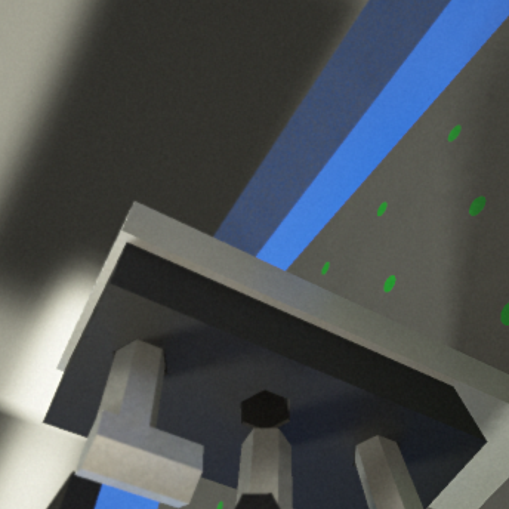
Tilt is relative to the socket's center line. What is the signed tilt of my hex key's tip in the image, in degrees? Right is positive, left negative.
6°

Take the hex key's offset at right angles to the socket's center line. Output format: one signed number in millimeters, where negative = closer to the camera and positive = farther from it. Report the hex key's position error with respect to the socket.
5.5

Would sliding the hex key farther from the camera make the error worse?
Yes

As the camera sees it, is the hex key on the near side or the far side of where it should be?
the far side
